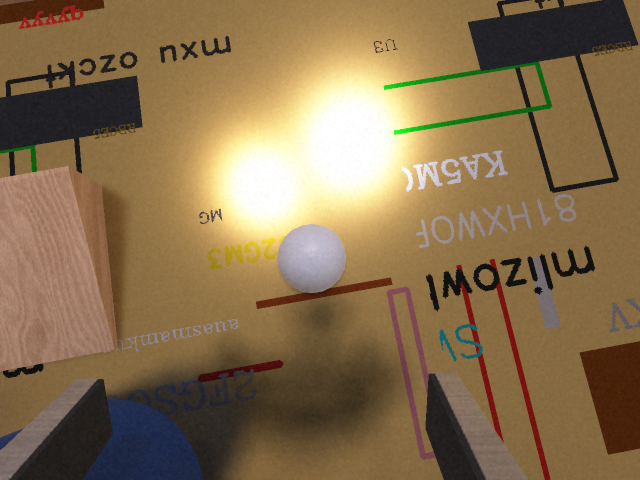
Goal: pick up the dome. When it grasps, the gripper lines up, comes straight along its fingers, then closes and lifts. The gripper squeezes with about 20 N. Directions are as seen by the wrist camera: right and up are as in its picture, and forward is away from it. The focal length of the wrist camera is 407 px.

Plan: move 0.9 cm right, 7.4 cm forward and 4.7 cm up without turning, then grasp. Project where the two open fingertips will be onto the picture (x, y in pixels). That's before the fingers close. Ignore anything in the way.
[214, 235] and [403, 232]

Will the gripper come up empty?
Yes

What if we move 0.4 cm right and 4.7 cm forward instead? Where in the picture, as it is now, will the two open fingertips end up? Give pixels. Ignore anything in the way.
[181, 356] and [404, 352]

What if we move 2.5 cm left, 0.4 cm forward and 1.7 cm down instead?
[28, 461] and [335, 456]

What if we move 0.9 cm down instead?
[109, 439] and [426, 434]
